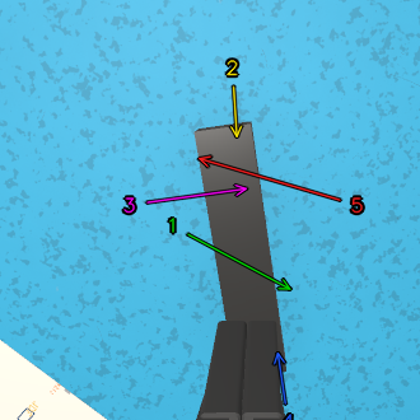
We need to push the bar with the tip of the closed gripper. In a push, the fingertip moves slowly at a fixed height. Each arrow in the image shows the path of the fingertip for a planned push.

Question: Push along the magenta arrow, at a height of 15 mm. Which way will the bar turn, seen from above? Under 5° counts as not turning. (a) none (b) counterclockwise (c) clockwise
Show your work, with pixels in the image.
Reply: The push goes from (147, 202) to (246, 188).
In the image, it goes mostly right.
The center of mass is at (243, 251).
The push's line passes above the center of mass.
Pushing right, above the center of mass, turns it clockwise.
Answer: c
